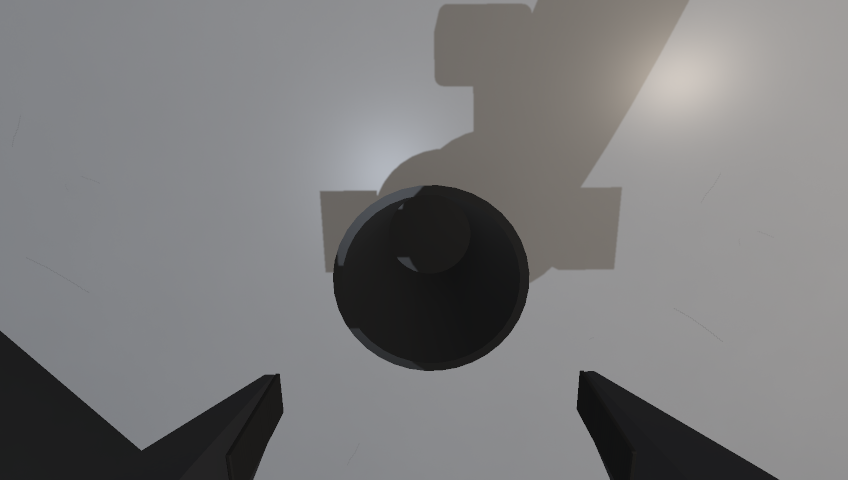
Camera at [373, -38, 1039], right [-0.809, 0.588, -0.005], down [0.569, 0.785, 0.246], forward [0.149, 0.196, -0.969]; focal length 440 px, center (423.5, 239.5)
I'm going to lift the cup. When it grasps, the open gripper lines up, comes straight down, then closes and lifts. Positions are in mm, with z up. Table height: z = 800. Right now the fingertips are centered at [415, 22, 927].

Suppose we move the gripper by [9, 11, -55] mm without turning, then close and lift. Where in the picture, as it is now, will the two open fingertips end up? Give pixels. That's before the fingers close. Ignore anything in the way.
[324, 346] and [528, 344]

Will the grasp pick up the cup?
No.
